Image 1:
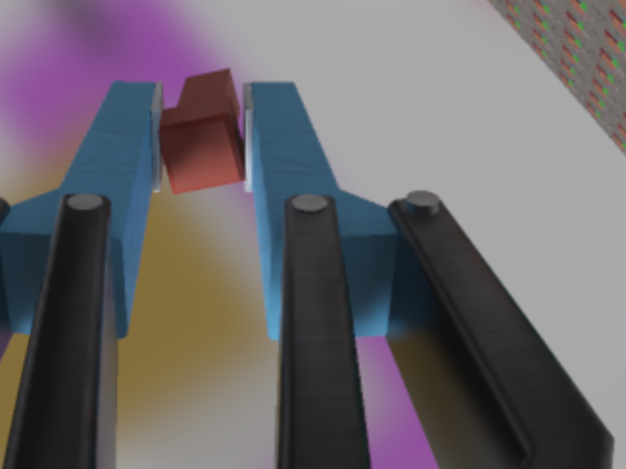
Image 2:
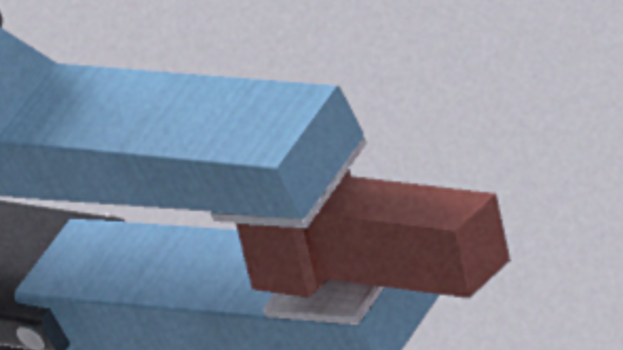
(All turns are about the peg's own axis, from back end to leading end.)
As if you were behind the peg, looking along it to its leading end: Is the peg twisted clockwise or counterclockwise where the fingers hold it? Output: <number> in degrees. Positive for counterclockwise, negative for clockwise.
14
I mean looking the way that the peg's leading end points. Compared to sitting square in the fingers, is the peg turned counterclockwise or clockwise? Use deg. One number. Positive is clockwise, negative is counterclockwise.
-14
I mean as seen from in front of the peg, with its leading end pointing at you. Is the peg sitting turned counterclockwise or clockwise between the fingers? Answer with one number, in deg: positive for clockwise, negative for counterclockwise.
14
